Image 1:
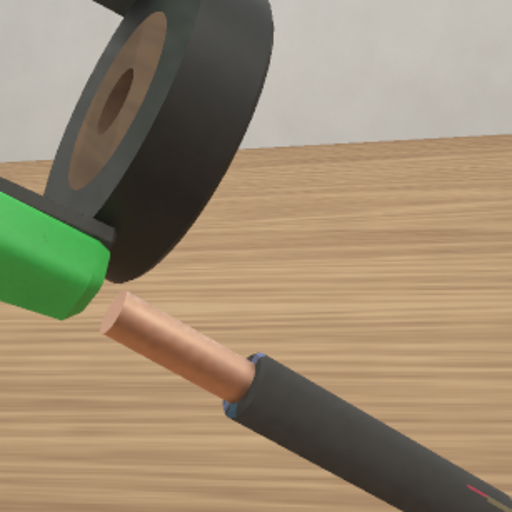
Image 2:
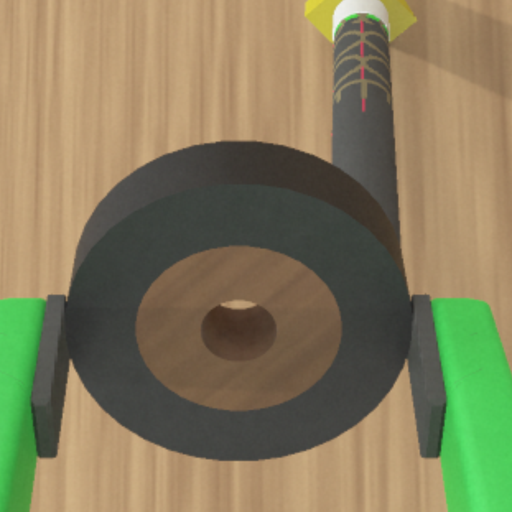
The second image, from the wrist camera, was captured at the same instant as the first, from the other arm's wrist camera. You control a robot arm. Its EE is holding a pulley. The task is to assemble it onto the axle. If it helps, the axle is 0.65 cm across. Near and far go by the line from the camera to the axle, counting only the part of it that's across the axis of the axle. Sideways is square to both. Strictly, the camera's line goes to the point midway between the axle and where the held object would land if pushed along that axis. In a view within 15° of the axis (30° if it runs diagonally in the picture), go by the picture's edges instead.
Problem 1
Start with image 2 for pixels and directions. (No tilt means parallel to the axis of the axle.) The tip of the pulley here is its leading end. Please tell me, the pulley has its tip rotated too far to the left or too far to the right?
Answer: Too far to the left.
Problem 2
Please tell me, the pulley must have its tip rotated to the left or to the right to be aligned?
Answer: To the right.
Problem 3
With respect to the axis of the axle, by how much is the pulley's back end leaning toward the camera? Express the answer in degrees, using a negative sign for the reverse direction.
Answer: 1
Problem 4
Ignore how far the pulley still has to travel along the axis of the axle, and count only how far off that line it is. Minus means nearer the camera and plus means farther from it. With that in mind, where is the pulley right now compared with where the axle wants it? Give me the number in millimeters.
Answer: -16.3 mm
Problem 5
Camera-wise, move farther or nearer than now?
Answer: Farther
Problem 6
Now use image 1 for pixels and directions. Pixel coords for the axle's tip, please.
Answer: [113, 311]
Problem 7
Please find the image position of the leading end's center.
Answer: [184, 143]
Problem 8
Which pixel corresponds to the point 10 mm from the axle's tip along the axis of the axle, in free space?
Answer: [45, 274]
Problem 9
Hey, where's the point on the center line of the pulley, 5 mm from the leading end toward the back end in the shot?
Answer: [150, 122]
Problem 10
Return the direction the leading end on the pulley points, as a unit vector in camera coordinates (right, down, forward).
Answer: [0.81, 0.35, 0.48]
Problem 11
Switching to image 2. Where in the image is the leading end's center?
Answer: [238, 279]
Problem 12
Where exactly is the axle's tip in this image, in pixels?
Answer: [368, 375]
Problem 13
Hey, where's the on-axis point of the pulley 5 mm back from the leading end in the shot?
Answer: [238, 304]
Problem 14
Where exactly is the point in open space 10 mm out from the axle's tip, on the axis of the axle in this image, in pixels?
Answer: [369, 429]
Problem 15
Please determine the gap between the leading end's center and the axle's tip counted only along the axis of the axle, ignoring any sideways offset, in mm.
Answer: 3.2
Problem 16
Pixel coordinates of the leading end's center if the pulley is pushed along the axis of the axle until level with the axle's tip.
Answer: [240, 264]
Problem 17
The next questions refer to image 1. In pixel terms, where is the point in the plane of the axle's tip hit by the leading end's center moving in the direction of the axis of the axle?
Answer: [205, 156]
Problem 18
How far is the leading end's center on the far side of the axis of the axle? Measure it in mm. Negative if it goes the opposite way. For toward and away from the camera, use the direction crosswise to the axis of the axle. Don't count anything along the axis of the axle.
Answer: -2.1
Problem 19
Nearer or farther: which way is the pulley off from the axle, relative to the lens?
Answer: Nearer
